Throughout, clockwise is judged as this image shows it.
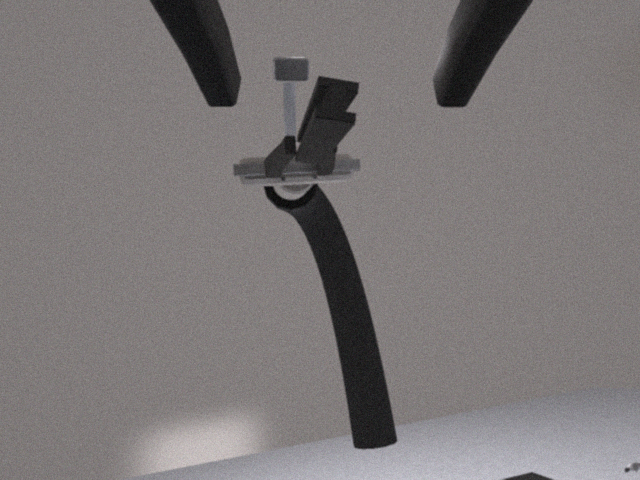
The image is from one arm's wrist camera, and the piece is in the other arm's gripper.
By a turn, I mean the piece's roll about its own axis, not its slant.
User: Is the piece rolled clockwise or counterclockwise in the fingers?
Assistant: Clockwise
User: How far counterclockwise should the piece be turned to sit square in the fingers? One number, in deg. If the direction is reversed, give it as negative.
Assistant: 10
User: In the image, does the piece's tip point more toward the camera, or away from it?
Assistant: Toward
